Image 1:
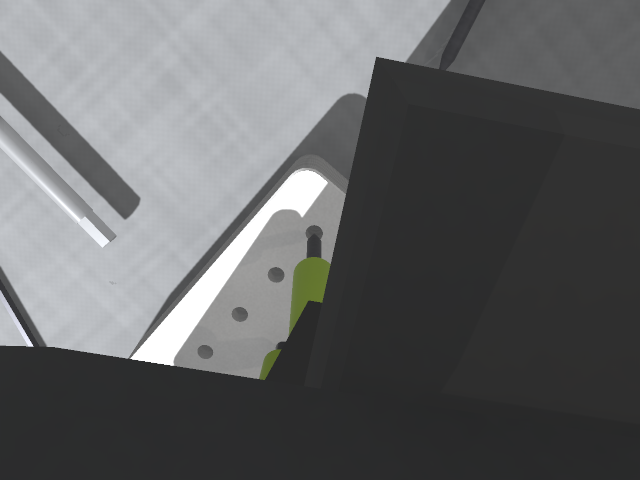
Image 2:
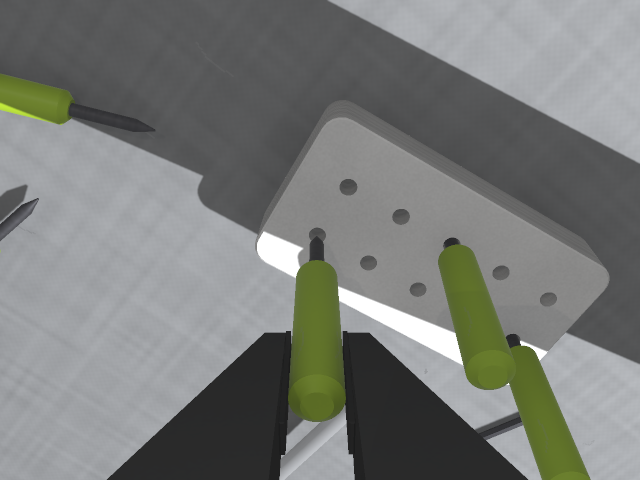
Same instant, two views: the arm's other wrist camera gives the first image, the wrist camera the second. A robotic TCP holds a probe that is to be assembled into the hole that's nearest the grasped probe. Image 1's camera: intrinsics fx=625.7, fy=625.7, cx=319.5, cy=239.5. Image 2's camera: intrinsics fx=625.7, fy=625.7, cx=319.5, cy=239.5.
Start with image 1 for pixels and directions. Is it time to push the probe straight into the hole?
Not yet. Tilt the probe's rear end 3 deg left and 3 deg towards the camera, pivoting on its tip. Then push it straight in.
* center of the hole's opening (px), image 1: (314, 233)
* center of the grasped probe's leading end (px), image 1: (314, 234)
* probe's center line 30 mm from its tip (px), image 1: (313, 285)
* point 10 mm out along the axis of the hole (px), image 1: (312, 246)
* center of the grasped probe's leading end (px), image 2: (316, 237)
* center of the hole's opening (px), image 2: (317, 235)
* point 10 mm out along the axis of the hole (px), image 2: (315, 252)
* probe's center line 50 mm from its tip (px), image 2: (316, 337)
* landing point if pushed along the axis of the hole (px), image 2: (316, 235)
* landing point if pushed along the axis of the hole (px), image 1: (314, 233)
